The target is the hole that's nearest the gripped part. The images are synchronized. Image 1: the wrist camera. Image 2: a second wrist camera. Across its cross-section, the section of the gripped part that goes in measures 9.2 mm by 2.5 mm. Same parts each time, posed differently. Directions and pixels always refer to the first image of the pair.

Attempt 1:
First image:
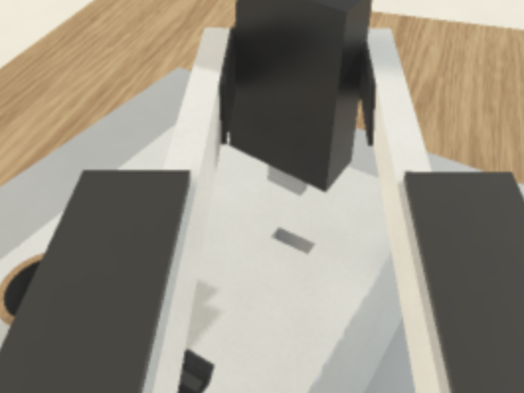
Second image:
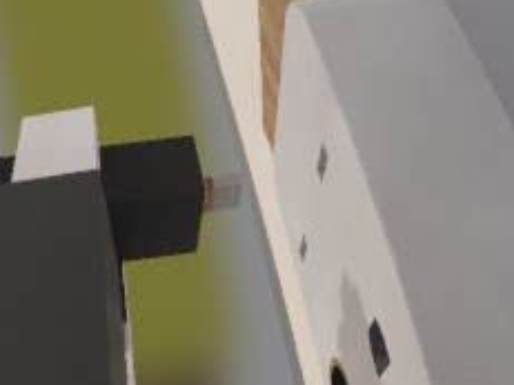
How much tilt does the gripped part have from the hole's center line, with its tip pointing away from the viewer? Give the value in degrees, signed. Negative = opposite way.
2
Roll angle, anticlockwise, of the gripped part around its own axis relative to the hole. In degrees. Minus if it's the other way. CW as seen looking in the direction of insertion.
0
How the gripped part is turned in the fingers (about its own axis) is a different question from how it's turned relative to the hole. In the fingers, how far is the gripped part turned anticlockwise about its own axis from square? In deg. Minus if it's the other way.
-31
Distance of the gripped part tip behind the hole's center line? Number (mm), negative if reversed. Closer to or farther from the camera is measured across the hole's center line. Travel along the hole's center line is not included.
-2.1
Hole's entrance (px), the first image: (292, 240)

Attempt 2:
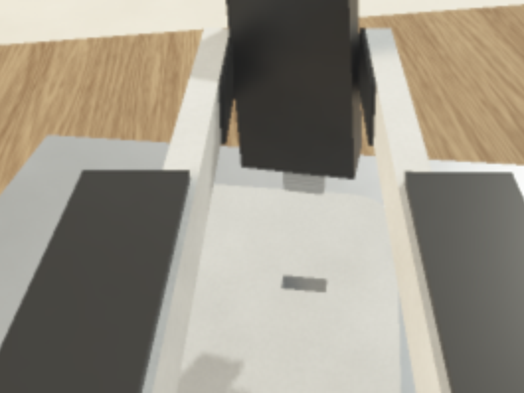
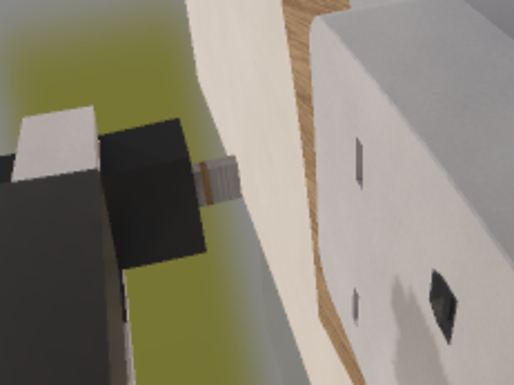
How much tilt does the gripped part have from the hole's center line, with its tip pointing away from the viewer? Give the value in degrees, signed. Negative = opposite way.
0
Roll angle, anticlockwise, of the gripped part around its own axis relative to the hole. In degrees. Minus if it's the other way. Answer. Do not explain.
-6
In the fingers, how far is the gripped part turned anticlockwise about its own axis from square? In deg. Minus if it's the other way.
-13
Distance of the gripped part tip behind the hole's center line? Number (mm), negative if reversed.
4.1
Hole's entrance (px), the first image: (304, 283)

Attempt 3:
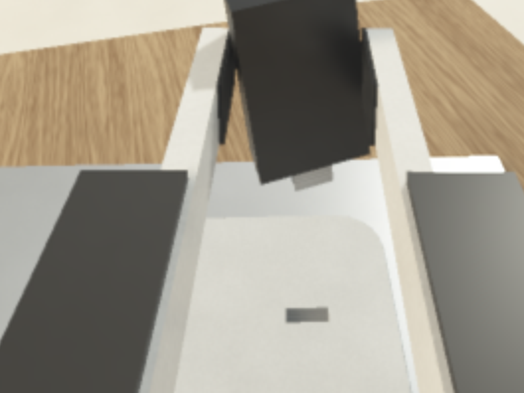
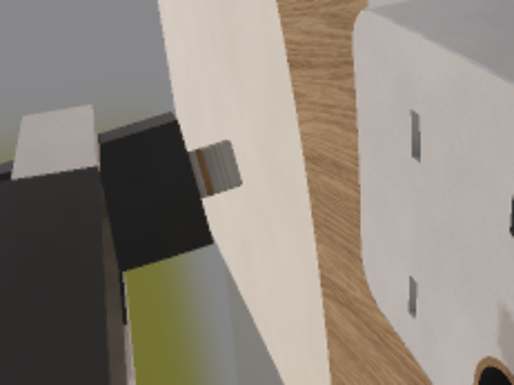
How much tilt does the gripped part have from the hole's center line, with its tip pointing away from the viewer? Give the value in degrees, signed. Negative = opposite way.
0
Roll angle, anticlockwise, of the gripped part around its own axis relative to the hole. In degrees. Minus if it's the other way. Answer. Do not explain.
13
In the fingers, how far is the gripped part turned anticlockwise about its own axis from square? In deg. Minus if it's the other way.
15
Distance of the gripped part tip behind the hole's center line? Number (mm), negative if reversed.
4.8
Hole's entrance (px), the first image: (307, 314)

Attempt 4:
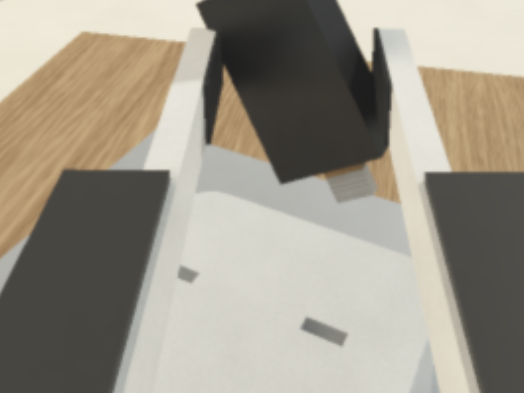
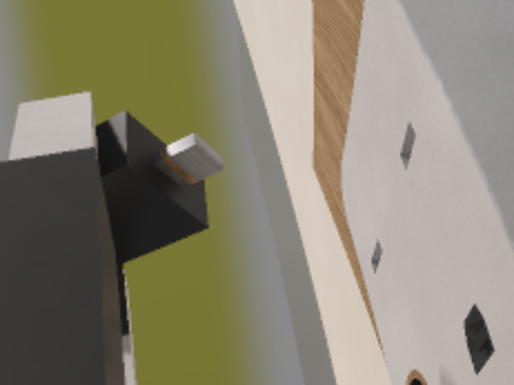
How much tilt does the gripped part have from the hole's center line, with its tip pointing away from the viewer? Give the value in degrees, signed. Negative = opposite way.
-14
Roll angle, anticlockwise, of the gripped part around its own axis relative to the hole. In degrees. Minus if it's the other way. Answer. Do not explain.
1
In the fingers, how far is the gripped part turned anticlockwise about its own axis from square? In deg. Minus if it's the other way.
-28
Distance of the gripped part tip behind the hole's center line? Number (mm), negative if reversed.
-0.7
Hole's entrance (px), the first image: (323, 331)

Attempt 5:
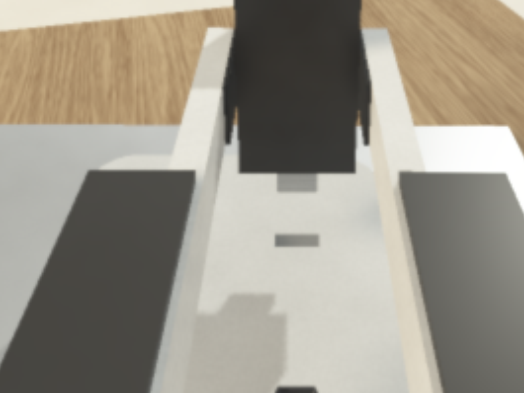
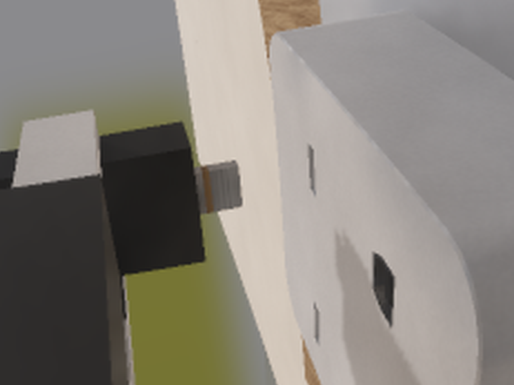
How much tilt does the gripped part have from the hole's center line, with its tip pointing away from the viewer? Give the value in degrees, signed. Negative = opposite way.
0
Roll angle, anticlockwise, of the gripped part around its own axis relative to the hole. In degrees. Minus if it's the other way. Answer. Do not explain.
0
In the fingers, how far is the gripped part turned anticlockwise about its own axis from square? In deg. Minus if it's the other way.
0
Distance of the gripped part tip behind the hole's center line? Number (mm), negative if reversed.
0.0
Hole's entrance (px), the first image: (296, 240)
